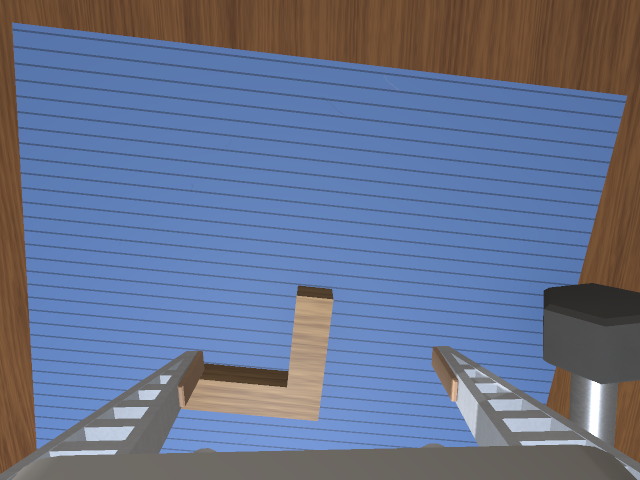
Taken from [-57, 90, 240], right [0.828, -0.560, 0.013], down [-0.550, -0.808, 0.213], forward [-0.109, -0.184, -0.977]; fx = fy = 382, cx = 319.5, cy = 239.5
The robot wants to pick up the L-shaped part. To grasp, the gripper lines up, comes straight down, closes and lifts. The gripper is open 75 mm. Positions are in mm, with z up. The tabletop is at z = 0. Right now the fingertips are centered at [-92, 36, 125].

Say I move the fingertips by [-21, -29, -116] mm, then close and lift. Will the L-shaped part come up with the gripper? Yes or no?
Yes

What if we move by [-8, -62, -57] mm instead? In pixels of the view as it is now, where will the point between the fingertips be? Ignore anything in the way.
[372, 398]

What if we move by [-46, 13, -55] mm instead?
[221, 329]

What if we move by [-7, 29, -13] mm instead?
[256, 287]

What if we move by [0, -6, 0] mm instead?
[328, 371]

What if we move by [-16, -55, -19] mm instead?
[360, 453]

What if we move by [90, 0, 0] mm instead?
[562, 205]

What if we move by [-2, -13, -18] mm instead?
[333, 362]
